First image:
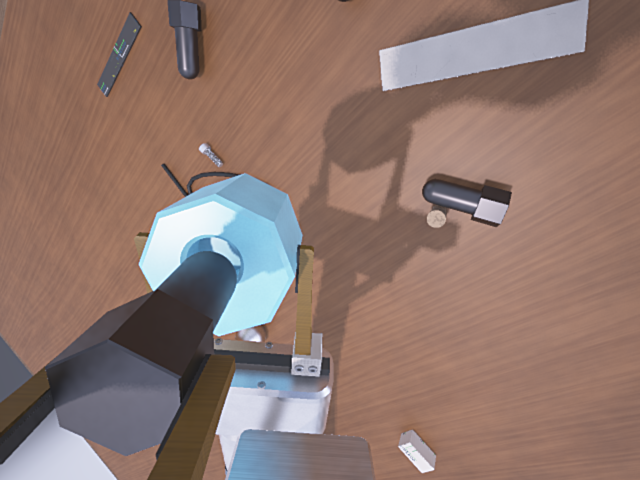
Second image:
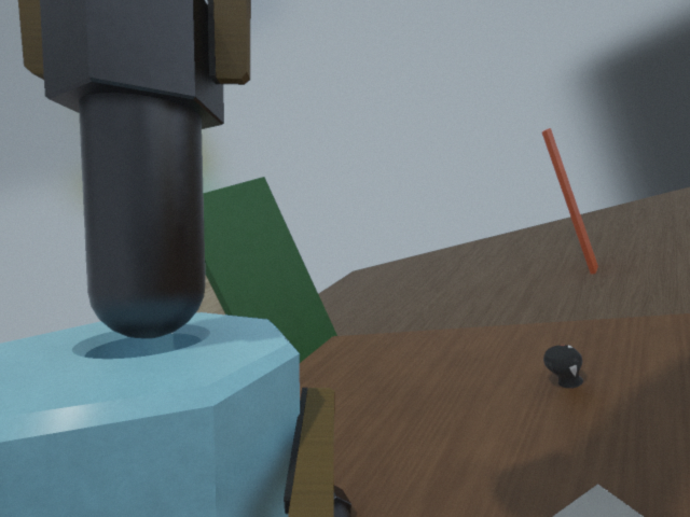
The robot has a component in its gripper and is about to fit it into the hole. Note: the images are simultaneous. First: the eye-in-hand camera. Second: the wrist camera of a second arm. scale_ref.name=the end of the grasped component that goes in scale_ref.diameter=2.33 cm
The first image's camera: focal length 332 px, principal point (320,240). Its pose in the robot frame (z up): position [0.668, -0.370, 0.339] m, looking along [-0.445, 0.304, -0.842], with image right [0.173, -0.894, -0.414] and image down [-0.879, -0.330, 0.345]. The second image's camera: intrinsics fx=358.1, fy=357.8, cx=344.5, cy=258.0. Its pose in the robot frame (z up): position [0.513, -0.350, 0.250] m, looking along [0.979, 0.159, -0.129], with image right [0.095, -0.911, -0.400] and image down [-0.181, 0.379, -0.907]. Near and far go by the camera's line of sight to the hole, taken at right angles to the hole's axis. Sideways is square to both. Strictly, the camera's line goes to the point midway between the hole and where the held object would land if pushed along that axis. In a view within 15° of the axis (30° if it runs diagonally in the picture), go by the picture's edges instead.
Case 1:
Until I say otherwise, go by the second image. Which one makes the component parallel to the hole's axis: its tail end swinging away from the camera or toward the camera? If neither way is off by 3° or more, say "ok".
ok
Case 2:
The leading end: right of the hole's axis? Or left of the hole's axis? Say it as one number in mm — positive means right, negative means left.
1.1
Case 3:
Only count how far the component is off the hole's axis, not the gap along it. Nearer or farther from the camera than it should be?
nearer
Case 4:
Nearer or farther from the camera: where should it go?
farther
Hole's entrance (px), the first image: (212,264)
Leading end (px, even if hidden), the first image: (215,268)
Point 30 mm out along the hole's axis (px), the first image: (184,299)
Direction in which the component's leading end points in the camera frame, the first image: [0.01, -0.34, 0.94]
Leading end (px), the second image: (152,335)
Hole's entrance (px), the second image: (146,338)
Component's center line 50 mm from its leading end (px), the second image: (144,112)
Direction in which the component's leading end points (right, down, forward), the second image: [0.00, 1.00, 0.06]
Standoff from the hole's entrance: 0.9 mm
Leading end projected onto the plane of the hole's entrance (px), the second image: (152,339)
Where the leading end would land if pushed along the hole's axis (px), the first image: (216,267)
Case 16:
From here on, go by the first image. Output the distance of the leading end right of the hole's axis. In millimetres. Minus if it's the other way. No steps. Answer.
2.2
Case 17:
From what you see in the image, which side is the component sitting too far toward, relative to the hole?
The right
